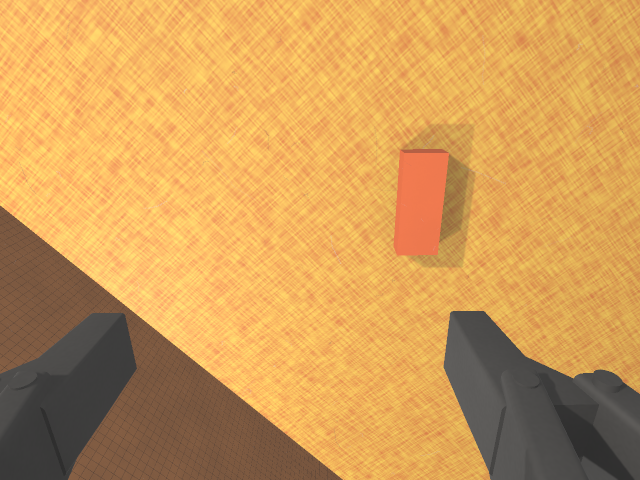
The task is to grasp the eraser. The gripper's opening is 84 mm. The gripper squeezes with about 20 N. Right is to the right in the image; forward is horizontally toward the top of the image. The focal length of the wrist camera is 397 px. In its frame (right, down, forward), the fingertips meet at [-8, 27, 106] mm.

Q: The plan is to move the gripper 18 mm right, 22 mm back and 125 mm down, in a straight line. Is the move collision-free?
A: No.

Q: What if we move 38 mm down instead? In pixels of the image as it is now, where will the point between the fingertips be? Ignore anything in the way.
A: [297, 276]

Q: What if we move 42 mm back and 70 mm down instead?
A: [303, 326]

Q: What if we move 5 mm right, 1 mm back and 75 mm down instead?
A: [313, 240]

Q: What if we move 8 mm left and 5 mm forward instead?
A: [256, 326]
